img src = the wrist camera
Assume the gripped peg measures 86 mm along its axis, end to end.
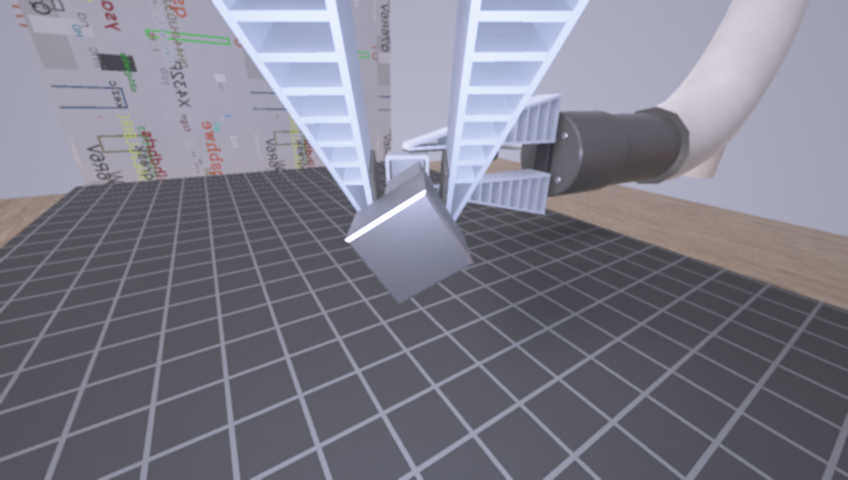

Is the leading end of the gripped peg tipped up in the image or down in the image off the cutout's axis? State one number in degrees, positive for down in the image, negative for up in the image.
-3
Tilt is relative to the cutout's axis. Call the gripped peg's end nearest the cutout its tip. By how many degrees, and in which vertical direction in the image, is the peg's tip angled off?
3° up
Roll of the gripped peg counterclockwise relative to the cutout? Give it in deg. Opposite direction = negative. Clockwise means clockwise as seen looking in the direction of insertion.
32
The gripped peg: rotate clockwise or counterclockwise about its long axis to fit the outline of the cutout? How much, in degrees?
32 deg clockwise
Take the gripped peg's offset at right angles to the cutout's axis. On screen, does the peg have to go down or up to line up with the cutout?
Up
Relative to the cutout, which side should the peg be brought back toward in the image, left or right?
Left
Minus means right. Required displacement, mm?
1.7 mm
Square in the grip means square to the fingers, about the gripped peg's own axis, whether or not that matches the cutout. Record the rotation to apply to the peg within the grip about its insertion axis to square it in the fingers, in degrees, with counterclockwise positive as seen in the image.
-32°
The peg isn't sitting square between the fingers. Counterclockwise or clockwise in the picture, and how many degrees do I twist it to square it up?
Clockwise, 32°
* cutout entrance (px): x=407, y=172
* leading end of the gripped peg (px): x=410, y=183
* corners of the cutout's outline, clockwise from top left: x=389, y=159, x=425, y=158, x=425, y=184, x=390, y=185
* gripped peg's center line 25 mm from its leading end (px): x=410, y=196
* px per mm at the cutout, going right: 1.6
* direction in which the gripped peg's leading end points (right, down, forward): [-0.04, -0.43, 0.90]
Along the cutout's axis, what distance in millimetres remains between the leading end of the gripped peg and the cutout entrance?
Unclear from nearly end-on: probably 22 to 44 mm. A look from the side would help.
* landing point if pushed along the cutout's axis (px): x=410, y=174
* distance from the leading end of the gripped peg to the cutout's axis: 2.1 mm
